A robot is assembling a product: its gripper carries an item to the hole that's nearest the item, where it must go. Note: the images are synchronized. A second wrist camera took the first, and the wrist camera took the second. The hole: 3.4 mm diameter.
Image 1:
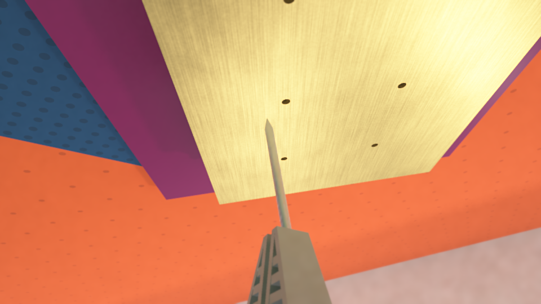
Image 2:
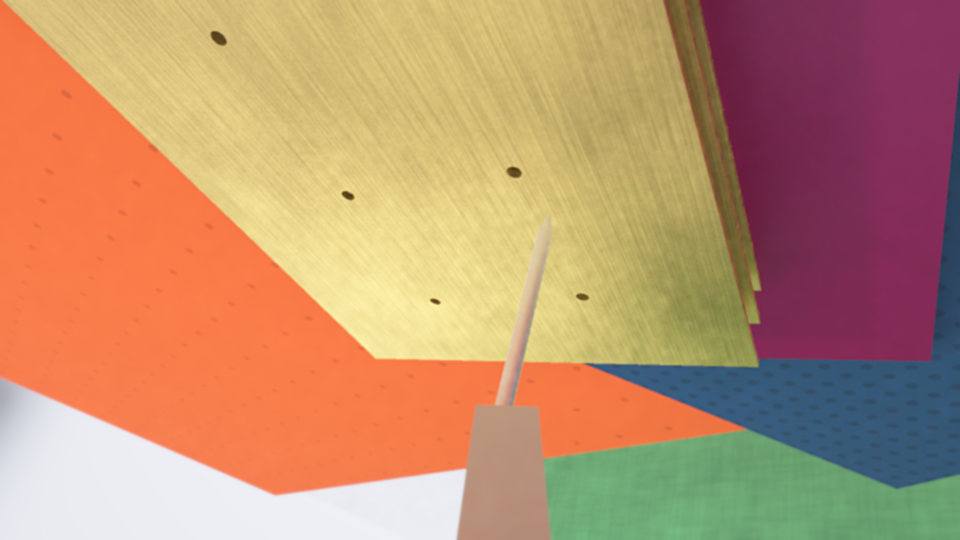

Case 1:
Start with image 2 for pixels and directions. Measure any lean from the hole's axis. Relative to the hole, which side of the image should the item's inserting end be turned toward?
Right

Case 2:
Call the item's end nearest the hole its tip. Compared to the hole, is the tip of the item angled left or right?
Left.

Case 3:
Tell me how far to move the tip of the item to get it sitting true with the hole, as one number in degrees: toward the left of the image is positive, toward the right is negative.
-2°

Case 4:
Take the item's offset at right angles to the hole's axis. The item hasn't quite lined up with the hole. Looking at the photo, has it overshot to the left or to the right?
It has overshot to the right.

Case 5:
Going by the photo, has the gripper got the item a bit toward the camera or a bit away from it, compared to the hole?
A bit toward the camera, 1 mm.

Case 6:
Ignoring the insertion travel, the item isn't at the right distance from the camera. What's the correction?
Move it farther from the camera.

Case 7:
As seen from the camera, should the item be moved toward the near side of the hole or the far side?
far
